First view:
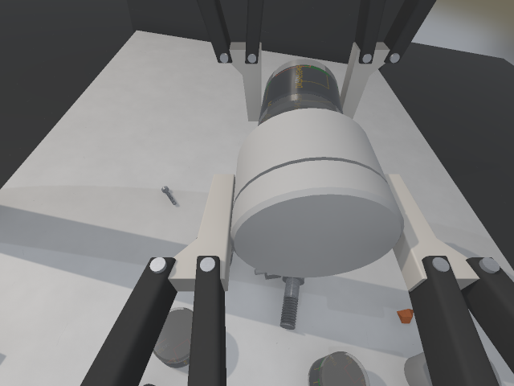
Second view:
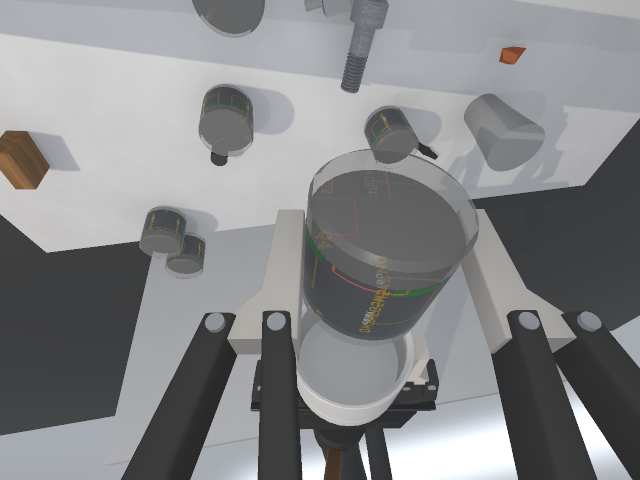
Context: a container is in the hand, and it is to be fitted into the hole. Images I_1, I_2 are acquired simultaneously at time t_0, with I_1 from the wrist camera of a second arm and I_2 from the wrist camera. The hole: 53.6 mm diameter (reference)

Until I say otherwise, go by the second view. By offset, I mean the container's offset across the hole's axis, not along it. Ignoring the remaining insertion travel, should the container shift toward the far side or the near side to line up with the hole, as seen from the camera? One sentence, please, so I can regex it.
It should shift toward the near side.

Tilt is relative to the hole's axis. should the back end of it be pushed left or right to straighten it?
left

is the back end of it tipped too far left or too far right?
right

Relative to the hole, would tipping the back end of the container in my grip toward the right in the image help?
No

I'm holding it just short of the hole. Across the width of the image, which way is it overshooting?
To the right.

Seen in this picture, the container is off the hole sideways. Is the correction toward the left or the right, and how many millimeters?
Toward the left, 0.9 mm
